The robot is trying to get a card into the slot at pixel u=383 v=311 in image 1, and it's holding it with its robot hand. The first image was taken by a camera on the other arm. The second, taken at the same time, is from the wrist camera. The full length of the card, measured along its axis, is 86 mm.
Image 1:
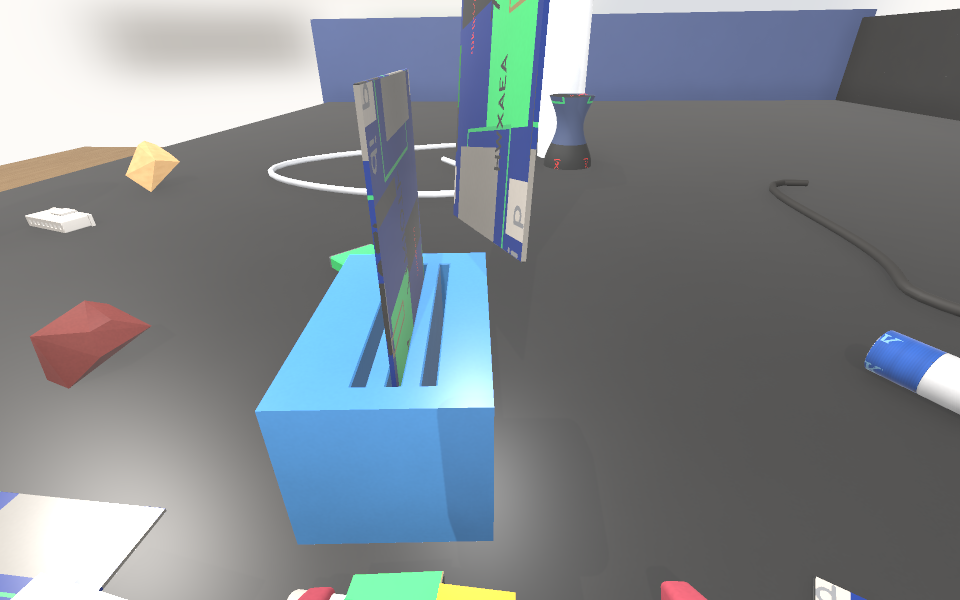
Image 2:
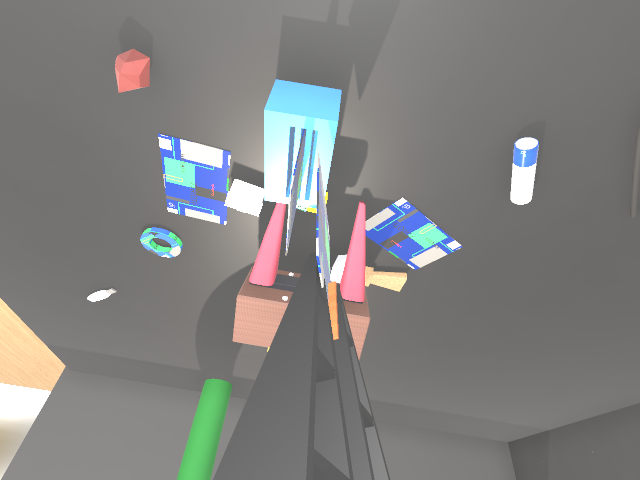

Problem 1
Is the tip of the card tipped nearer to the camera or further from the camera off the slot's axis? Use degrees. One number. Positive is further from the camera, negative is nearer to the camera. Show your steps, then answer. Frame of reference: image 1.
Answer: If it were straight, the card would be seen about 70° from end-on
It's seen about 80° from end-on
Its back end leans 80 - 70 = 10° further from the camera, so its tip points nearer to the camera
Answer: -10
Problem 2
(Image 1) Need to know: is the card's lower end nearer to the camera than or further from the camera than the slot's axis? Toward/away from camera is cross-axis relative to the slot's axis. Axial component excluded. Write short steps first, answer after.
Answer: Image 1: tip at (480, 233), slot at (383, 311)
Image 2: tip at (323, 193), slot at (290, 165)
Let g be the gap along the axis, d the offset away from image 1's camera, and s the offset to the right in image 1
s ≈ 23.5 mm
In image 1 it looks 14.4 mm out along the axis: 0.87 g + 0.49 d - 0.06 s = 14.4
In image 2 it looks 11.0 mm out along the axis: 0.63 g - 0.76 d - 0.19 s = 11.0
Solving: g = 20.2 mm, d = -3.6 mm
Answer: Nearer
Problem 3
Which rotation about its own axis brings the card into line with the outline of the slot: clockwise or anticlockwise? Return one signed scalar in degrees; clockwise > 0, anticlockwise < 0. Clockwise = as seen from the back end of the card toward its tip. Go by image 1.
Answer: 14
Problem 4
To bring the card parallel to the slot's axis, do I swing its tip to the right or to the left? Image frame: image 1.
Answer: Right
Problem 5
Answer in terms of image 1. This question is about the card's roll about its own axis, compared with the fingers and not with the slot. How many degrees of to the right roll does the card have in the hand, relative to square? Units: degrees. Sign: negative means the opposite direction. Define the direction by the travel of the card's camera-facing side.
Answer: -17
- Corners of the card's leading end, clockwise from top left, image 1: (454, 216), (457, 216), (523, 260), (517, 260)
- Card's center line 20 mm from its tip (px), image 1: (486, 136)
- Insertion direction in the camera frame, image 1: [0.01, 0.88, 0.48]
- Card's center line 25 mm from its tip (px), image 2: (324, 217)
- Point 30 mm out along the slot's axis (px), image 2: (282, 197)
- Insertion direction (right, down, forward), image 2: [0.10, -0.76, 0.65]
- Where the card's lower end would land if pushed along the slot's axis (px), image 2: (326, 172)
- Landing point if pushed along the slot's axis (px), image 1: (481, 313)
